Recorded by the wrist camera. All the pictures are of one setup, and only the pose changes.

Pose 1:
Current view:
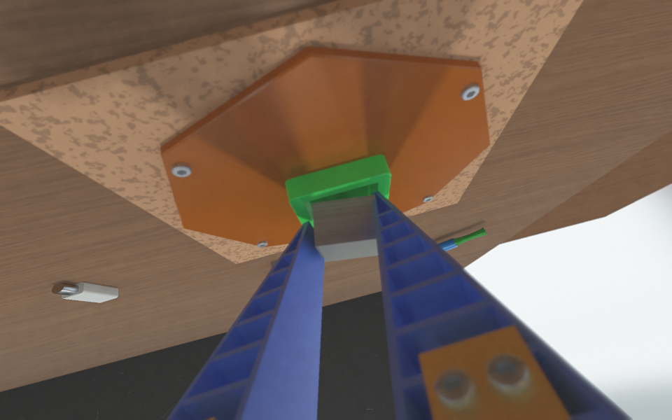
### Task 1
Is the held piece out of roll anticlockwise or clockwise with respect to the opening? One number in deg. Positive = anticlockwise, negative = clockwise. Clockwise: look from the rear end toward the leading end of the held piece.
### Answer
1
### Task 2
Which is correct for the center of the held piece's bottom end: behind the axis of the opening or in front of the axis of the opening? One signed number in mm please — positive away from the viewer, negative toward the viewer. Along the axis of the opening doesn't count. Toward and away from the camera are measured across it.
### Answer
-2
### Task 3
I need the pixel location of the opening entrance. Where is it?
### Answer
[344, 207]
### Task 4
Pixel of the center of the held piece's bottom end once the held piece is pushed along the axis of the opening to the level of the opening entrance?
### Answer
[344, 205]
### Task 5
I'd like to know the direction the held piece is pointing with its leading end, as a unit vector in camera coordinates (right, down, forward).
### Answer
[-0.10, -0.92, 0.39]

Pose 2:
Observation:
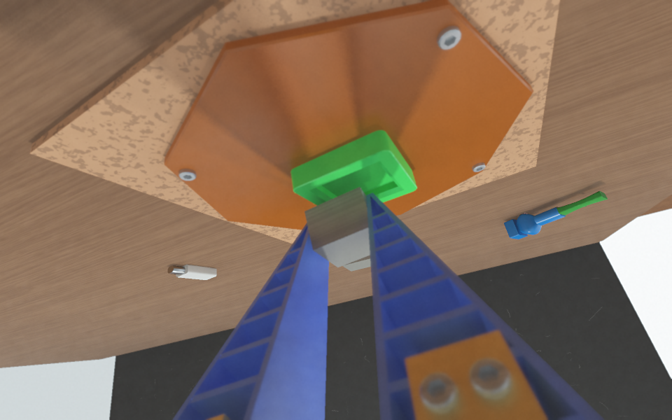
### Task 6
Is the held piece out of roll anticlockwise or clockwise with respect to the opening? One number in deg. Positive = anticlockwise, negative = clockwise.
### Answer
-6
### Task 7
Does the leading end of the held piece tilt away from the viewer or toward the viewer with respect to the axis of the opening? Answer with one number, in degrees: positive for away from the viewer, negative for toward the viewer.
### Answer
7
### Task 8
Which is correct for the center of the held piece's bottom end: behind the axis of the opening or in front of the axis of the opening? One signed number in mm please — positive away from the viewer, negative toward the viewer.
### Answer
8
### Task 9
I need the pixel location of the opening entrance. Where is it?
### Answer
[359, 190]
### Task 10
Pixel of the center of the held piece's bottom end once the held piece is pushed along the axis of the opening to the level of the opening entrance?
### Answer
[340, 201]
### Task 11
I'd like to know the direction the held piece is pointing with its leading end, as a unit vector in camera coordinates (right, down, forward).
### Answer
[-0.23, -0.82, 0.52]
